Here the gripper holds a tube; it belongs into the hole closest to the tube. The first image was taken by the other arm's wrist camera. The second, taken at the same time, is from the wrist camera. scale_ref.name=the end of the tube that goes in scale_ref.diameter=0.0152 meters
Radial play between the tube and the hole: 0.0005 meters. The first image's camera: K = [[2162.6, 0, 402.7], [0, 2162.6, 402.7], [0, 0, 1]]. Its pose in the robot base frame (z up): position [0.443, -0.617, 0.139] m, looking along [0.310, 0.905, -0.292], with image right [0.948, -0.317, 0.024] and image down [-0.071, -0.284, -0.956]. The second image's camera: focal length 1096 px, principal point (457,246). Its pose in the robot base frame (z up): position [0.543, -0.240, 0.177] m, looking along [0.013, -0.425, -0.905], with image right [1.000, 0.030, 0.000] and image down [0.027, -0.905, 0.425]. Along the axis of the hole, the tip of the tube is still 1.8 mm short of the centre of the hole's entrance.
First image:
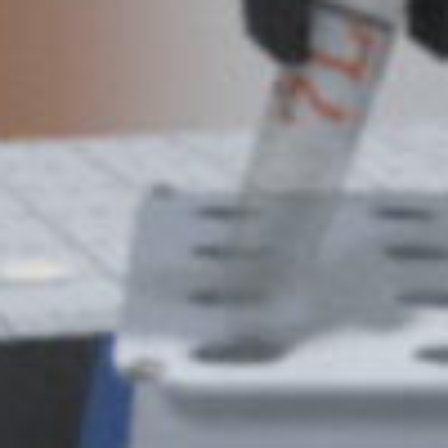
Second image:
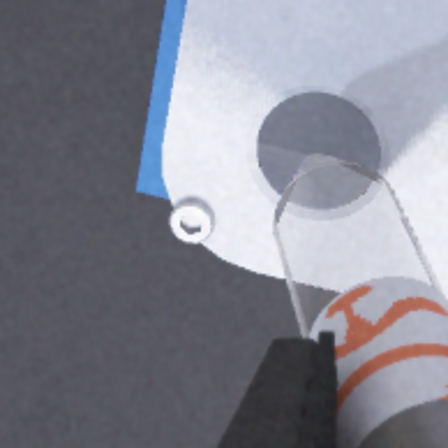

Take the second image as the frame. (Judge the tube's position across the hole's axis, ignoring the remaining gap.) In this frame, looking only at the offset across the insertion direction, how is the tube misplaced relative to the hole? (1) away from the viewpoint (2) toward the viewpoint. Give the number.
1
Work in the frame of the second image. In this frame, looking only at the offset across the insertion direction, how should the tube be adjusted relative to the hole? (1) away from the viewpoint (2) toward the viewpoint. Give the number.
2
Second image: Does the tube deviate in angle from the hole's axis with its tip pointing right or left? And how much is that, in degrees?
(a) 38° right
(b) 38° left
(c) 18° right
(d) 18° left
d
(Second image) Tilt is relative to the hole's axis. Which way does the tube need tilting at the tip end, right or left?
Right
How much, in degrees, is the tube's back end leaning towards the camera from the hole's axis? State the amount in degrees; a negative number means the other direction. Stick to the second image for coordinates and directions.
-2
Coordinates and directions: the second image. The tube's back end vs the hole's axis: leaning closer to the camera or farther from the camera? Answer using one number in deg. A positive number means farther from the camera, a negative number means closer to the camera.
+2
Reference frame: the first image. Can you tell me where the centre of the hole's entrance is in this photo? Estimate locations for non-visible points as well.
(235,350)
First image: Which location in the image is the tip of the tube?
(237,341)
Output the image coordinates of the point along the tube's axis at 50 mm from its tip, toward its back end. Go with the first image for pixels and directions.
(338,47)
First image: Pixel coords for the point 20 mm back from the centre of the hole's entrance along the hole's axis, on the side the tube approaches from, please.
(236,228)
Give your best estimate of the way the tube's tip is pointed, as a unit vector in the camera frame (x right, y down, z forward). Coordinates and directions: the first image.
[-0.34, 0.89, 0.30]
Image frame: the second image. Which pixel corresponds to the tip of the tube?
(316,166)
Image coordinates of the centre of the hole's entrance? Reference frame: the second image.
(317,154)
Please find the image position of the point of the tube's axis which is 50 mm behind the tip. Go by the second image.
(416,425)
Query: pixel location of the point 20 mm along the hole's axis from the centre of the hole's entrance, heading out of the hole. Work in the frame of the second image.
(297,217)
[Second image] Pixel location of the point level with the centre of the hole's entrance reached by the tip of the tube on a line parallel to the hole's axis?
(317,161)
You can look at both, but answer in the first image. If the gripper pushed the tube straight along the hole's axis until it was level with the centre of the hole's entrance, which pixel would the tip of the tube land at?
(237,351)
